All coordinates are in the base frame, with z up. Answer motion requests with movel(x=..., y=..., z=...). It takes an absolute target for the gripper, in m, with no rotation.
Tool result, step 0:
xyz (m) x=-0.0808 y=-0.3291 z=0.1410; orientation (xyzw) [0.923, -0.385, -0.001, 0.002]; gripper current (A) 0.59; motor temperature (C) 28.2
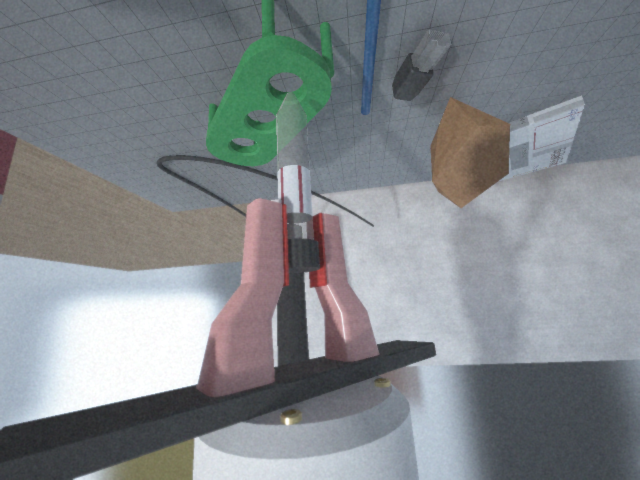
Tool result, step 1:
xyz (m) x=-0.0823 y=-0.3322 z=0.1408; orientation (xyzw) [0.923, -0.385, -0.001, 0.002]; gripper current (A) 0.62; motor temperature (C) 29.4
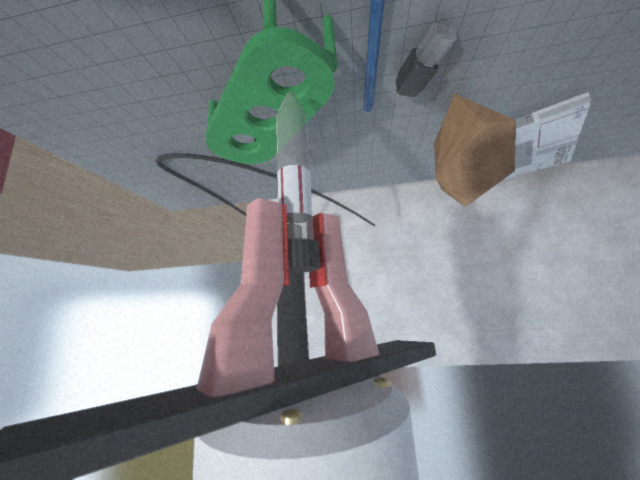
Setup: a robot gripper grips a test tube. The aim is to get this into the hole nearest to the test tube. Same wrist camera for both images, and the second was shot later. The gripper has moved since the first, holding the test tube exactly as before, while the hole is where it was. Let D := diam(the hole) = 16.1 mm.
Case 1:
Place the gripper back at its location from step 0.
movel(x=-0.0808, y=-0.3291, z=0.1410)
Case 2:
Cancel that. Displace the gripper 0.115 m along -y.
movel(x=-0.0823, y=-0.4472, z=0.1408)
